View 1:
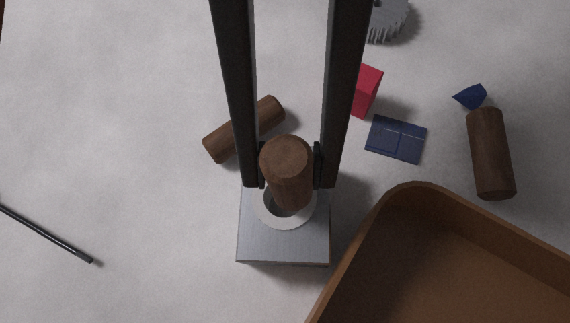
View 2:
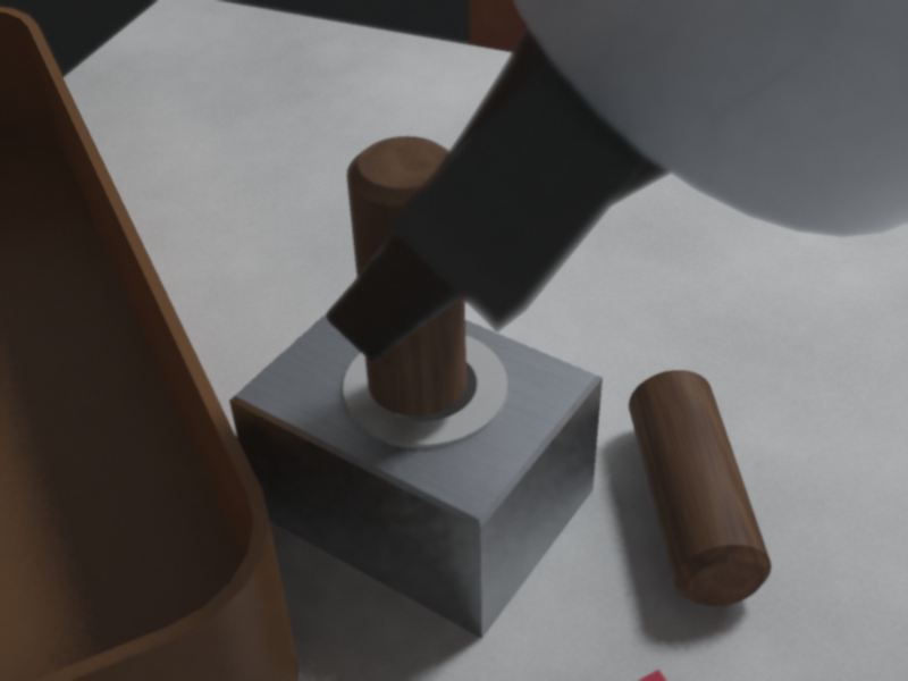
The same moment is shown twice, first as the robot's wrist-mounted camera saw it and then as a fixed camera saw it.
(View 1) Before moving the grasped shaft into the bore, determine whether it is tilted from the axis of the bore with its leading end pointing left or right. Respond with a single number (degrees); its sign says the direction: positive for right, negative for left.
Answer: 0.0
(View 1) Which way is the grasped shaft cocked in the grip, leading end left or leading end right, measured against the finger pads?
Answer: right
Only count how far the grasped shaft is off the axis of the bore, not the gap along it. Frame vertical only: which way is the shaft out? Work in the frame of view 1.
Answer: Toward the top
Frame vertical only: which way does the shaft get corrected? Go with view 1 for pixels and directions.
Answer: Toward the bottom
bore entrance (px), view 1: [284, 196]
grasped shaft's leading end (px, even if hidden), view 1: [292, 192]
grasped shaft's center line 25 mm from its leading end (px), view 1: [289, 178]
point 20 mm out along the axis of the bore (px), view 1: [280, 186]
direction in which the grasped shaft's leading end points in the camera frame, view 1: [0.07, 0.32, 0.95]
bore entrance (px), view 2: [425, 383]
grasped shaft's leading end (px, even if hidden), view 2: [417, 387]
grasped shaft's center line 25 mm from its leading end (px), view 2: [411, 285]
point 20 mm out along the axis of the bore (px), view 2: [420, 304]
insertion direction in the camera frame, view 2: [0.02, 0.74, 0.68]
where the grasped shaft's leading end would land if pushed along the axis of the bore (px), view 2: [418, 399]
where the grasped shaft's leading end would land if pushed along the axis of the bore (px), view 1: [293, 194]
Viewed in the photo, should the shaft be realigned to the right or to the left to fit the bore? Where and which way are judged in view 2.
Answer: Right
